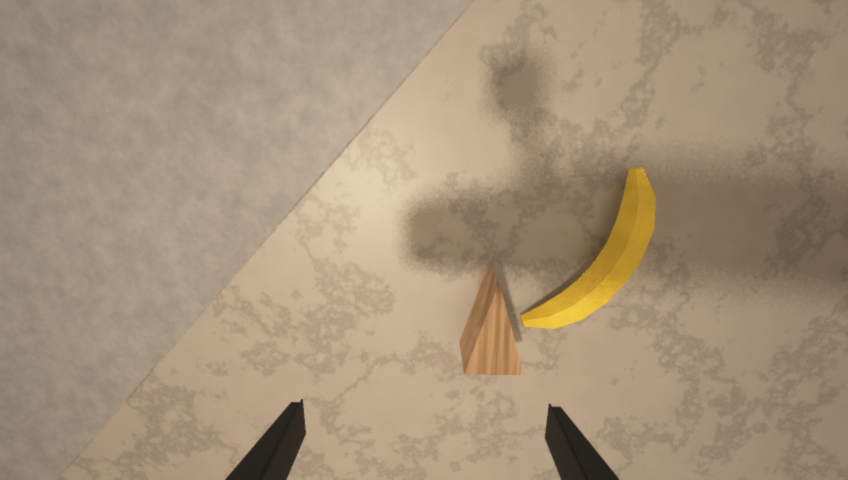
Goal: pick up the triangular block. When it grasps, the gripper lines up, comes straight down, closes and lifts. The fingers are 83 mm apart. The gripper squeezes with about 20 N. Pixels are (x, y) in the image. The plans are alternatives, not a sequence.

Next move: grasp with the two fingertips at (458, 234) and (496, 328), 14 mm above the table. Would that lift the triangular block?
No

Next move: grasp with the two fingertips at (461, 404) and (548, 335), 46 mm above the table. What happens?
The fingers miss it, and close on air.

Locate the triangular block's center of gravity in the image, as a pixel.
(490, 330)

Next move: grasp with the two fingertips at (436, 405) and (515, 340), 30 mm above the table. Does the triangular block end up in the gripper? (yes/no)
no

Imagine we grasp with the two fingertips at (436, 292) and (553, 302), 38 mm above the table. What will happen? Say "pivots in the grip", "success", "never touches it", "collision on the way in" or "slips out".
success

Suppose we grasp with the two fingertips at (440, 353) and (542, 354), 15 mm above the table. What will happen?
It's held firmly, and lifts cleanly.

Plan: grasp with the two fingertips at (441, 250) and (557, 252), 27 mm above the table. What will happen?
The fingers miss it, and close on air.

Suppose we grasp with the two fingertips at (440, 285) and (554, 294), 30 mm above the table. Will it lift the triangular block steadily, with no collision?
Yes

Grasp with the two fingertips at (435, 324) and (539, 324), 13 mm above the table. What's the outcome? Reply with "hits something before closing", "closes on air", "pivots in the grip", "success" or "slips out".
hits something before closing

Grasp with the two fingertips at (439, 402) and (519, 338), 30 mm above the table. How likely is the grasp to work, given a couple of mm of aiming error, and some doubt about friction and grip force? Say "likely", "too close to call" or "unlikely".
too close to call
